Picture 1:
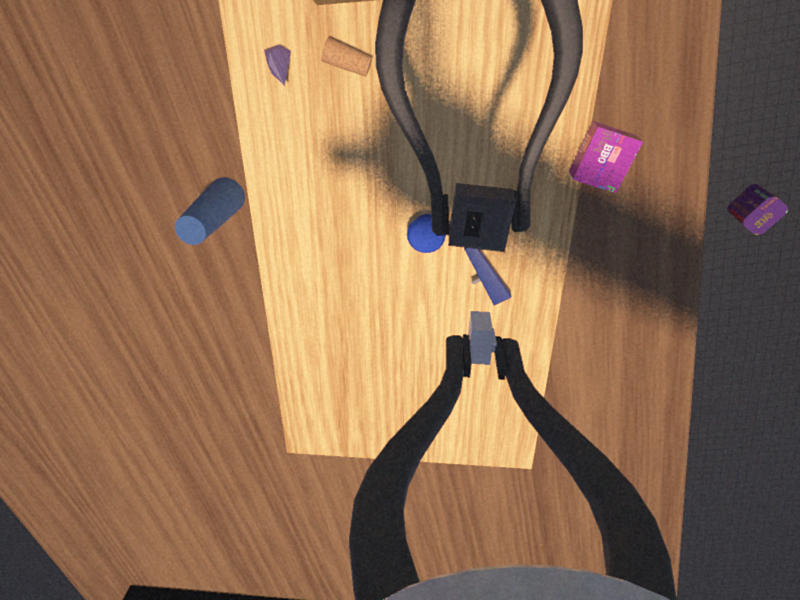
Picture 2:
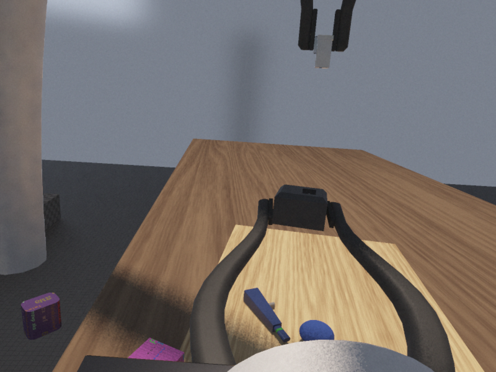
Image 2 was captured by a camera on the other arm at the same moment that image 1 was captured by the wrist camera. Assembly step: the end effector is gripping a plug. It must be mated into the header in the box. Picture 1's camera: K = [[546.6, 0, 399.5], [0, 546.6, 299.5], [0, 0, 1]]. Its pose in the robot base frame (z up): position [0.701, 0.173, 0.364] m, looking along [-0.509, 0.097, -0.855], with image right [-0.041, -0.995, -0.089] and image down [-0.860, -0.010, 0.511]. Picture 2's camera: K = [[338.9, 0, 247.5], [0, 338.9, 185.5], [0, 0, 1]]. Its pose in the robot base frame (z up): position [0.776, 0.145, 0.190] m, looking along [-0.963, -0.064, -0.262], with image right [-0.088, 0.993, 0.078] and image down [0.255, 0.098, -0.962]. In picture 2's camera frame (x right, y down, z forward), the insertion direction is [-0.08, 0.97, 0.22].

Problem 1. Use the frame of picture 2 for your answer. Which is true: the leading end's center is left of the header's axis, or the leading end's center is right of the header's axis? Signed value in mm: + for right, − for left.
-1.4
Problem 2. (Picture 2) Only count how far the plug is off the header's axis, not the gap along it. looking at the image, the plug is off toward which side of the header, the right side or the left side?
the left side
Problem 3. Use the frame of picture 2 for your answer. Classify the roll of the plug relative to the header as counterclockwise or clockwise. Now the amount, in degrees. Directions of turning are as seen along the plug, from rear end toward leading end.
counterclockwise, 4°
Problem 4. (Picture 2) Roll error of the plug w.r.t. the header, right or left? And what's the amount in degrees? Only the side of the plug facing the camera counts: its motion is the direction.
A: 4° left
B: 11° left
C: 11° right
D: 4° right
D
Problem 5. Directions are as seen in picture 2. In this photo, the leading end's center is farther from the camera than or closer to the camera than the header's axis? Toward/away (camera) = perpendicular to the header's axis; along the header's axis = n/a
farther
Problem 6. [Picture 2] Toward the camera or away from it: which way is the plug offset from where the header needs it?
Away
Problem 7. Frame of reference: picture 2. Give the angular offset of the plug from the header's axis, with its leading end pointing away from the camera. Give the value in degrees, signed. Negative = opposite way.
6
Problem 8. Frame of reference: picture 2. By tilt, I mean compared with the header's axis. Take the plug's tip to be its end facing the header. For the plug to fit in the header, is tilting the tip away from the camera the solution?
No
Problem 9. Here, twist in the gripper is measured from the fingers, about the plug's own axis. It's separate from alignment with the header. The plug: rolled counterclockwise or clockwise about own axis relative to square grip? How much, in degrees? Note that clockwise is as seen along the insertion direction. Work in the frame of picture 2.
0°
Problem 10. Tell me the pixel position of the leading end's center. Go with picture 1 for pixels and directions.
[478, 325]
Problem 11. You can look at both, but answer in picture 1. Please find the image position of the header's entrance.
[473, 224]
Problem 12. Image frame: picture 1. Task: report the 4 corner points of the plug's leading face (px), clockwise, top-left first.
[470, 310], [490, 311], [486, 339], [467, 338]
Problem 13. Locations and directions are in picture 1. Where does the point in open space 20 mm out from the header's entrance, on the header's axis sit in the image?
[474, 246]
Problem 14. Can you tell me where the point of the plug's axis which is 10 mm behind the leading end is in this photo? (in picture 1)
[480, 340]
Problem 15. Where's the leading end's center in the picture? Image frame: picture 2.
[321, 67]
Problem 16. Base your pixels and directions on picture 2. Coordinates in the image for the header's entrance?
[309, 191]
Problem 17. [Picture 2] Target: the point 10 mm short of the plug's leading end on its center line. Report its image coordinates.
[323, 46]
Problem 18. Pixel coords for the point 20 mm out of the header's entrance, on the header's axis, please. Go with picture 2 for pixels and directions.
[314, 152]
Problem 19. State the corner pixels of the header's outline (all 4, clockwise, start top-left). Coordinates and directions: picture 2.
[302, 188], [316, 190], [315, 194], [301, 193]
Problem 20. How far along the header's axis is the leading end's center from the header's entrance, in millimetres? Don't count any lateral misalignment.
60.8 mm
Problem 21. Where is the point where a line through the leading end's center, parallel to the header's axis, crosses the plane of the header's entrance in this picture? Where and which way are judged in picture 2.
[306, 187]
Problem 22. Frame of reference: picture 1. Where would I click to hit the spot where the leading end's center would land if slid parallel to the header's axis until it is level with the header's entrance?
[473, 243]
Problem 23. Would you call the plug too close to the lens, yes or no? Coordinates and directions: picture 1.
No
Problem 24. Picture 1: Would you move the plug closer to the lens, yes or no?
Yes
